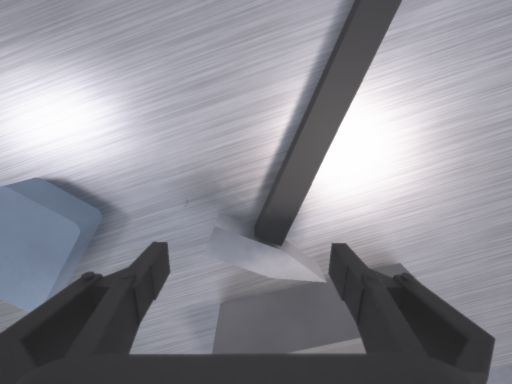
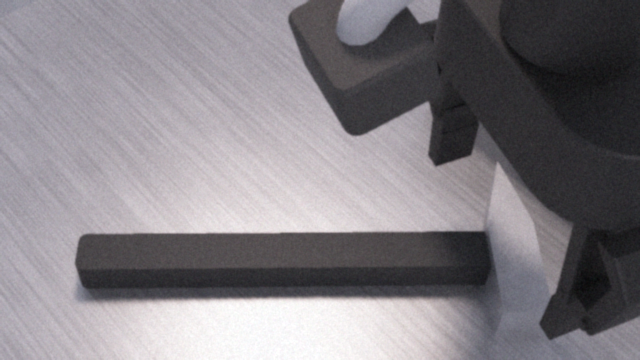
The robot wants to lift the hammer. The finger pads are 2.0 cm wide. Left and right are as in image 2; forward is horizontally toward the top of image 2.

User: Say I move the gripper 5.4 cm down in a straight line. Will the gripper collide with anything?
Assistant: Yes.
